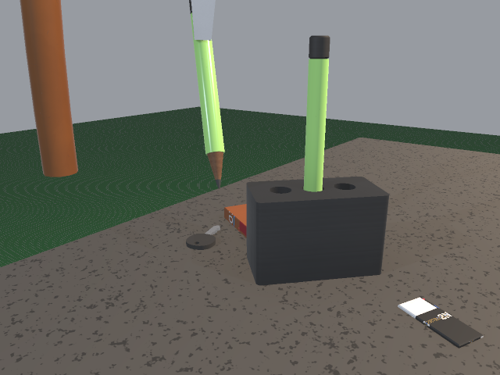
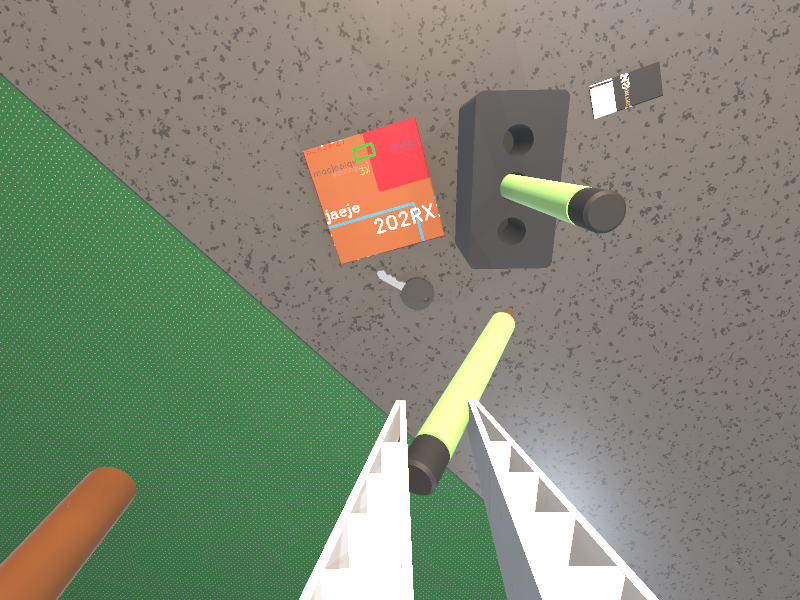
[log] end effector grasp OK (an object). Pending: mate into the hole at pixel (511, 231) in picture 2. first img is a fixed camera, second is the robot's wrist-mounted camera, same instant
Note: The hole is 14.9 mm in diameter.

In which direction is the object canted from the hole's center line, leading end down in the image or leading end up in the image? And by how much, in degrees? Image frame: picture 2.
3° up
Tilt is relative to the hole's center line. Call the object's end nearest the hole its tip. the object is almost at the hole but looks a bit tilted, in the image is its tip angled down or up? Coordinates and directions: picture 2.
its tip is angled up.
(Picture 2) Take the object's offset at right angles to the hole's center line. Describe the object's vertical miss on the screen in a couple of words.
Too far down
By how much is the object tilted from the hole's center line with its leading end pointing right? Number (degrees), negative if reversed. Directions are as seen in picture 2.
+26
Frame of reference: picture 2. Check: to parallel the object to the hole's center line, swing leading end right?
No
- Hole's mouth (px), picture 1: (280, 189)
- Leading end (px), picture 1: (219, 188)
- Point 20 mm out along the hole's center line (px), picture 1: (281, 160)
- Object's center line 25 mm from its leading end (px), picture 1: (214, 150)
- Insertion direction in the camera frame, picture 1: [0.00, 0.95, 0.30]
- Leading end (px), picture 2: (511, 307)
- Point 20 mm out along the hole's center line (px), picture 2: (522, 239)
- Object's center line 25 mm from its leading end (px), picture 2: (501, 325)
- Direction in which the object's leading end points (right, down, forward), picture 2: [0.43, -0.35, 0.83]
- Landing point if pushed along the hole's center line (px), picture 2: (509, 304)
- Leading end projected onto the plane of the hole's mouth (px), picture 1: (219, 194)
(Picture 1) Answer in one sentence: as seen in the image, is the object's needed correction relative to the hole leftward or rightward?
Its needed correction is rightward.
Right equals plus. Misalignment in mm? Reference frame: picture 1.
-40 mm
